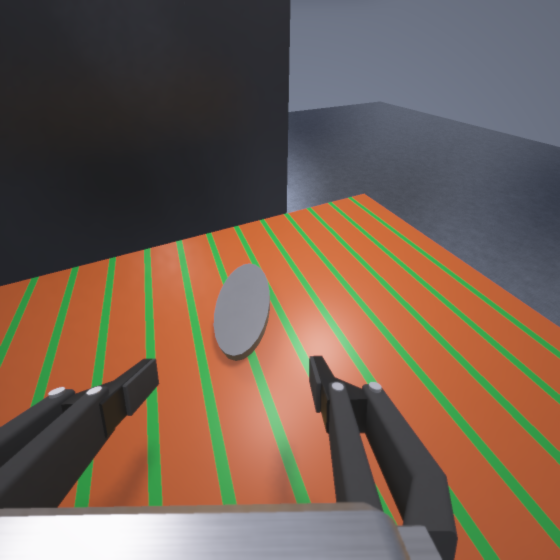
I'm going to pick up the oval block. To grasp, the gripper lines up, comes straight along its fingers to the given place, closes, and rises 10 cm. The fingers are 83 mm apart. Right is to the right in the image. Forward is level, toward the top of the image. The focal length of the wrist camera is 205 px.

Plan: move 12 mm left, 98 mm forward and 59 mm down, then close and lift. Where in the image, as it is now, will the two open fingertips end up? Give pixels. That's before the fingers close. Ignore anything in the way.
[207, 292] and [284, 291]

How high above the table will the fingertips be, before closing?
13 mm

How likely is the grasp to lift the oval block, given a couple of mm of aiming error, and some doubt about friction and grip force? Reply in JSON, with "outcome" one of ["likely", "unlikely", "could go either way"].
{"outcome": "likely"}

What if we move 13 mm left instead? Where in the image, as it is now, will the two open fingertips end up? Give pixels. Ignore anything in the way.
[134, 371] and [285, 368]

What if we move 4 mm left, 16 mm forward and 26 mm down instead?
[179, 358] and [297, 356]

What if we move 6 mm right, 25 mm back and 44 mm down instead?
[184, 433] and [314, 430]

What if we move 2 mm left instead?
[154, 371] and [305, 368]

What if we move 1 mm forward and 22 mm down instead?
[175, 379] and [305, 377]

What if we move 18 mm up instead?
[141, 360] and [312, 357]

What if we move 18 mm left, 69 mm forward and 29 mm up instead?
[151, 248] and [277, 246]

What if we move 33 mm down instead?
[180, 386] and [304, 384]
